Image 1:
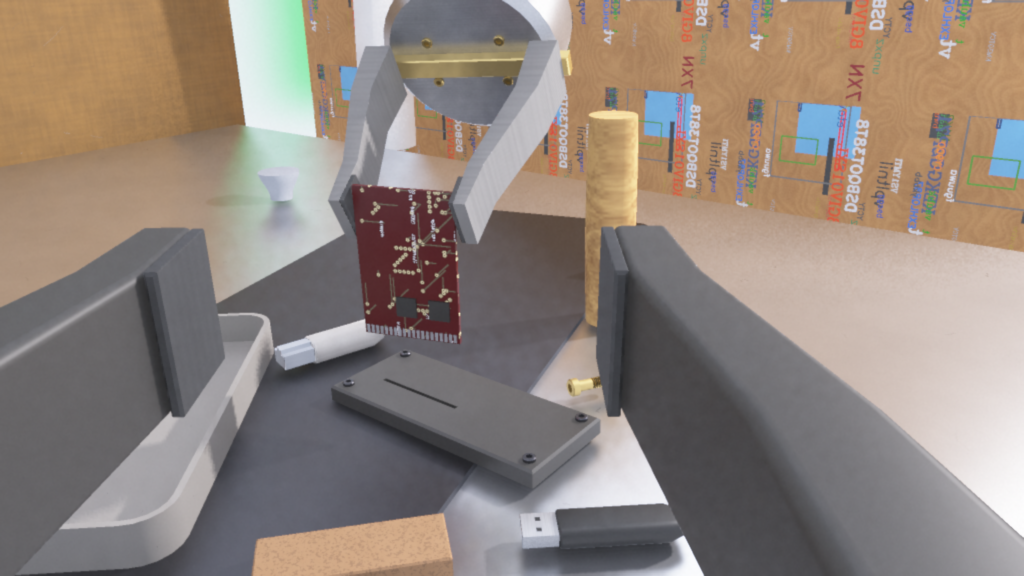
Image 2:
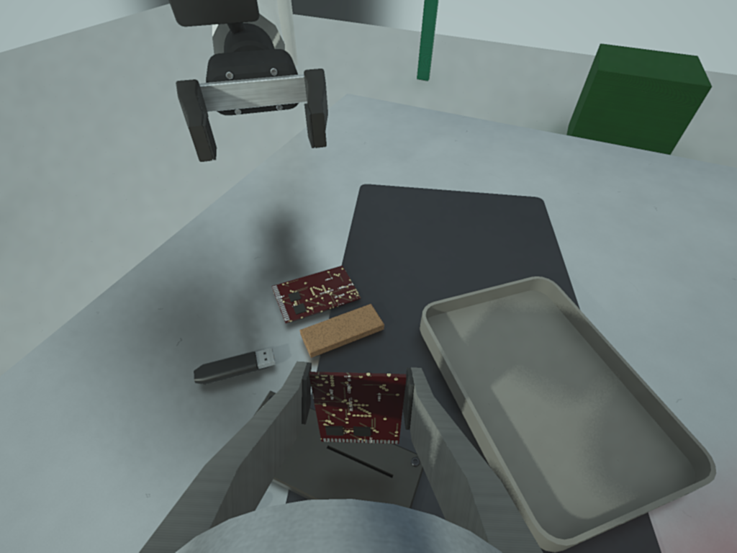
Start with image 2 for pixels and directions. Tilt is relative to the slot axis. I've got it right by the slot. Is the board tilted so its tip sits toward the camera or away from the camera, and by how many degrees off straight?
Tip toward the camera, 2.9°
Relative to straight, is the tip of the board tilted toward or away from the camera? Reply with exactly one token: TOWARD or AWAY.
TOWARD
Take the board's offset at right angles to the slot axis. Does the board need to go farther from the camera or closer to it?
Closer to the camera, by 1 mm.
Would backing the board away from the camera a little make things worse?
Yes
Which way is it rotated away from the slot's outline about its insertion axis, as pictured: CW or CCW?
CCW
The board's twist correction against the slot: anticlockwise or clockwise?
The twist correction is clockwise.
